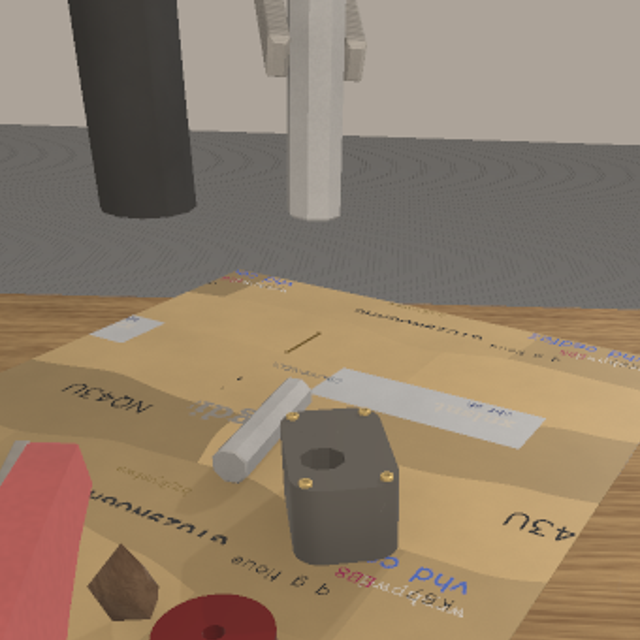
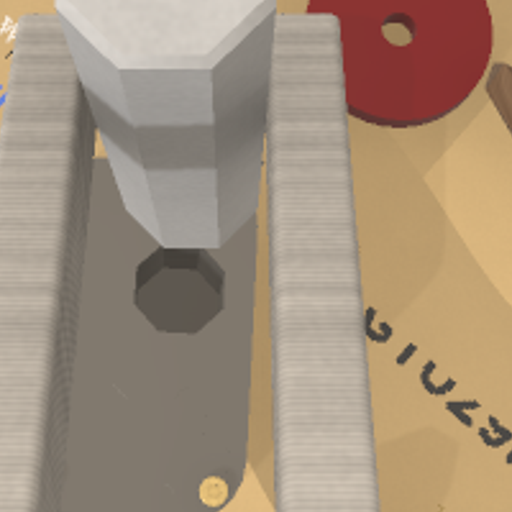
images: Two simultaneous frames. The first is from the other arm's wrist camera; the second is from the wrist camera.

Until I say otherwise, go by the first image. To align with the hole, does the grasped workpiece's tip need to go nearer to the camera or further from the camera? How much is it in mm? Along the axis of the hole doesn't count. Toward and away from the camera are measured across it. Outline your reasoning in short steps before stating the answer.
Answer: Tip at (313, 215), hole at (322, 458)
Gap along the axis ≈ 88.4 mm
Pushed straight in, it lands at (322, 456)
Its miss has a component of 2.0 px further from the camera
Scale that way ≈ 1.33 px/mm
Offset = 2.0 / 1.33 = 1.5 mm
So: Nearer, 1.5 mm
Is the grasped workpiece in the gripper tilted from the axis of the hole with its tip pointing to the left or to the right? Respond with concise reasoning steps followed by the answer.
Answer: Tip at (313, 215)
50 mm back along its center line: (315, 39)
If it were straight, that would be at (307, 39)
The difference has a component of 8.7 px to the right
At about 3.49 px/mm, that's 8.7 / 3.49 = 2.5 mm
Its top leans asin(2.5 / 50) = 3° that way, so its tip points to the left
So: Left
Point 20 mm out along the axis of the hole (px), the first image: (320, 410)
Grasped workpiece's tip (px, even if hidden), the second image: (192, 185)
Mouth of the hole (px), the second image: (179, 287)
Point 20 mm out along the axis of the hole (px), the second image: (182, 269)
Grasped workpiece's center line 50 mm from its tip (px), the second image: (178, 65)
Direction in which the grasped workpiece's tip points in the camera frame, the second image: [0.00, 0.28, 0.96]
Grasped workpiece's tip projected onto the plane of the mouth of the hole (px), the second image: (179, 296)
